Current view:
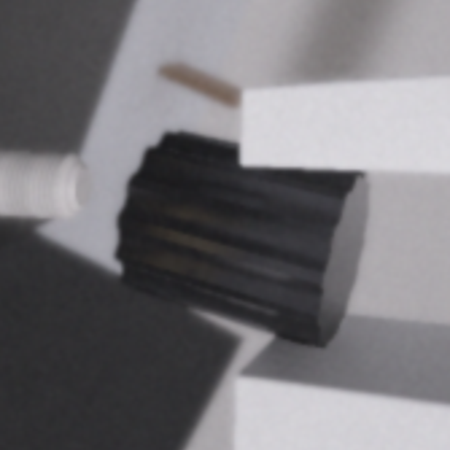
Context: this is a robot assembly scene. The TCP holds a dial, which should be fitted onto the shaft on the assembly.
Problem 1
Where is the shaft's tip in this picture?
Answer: (84, 187)

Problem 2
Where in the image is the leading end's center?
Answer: (159, 208)

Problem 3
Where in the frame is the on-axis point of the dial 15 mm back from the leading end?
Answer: (299, 246)

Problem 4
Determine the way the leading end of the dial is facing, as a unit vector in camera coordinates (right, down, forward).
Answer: [-0.92, -0.18, 0.35]

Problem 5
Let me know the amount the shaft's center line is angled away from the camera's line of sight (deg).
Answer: 64 deg

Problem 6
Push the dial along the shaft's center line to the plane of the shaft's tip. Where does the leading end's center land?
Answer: (74, 203)

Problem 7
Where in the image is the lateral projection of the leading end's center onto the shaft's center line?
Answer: (167, 192)

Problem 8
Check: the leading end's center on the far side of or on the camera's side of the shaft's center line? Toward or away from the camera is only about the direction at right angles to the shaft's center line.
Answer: camera's side

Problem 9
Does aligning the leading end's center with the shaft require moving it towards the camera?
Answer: no

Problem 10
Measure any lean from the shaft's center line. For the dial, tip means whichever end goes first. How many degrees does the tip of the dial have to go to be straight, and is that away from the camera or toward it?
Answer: 7°, toward the camera

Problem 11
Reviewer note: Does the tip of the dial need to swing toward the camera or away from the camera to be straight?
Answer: The tip needs to swing 7° toward the camera.

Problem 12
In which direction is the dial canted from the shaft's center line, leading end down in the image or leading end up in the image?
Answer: up
